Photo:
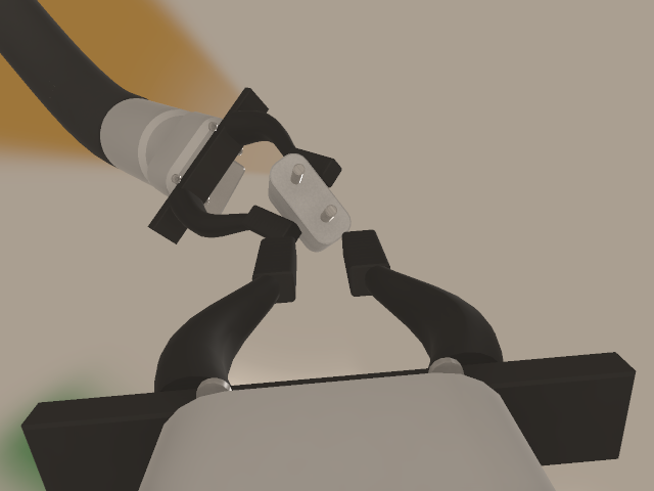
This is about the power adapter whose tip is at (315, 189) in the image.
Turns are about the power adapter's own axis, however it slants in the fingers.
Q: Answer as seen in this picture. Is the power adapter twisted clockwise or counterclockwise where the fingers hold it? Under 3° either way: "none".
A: clockwise

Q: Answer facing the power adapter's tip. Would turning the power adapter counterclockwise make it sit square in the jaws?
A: yes

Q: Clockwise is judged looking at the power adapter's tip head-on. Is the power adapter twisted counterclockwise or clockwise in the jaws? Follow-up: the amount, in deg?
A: 20° clockwise

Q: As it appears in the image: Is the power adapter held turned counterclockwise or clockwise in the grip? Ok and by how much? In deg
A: 20° clockwise
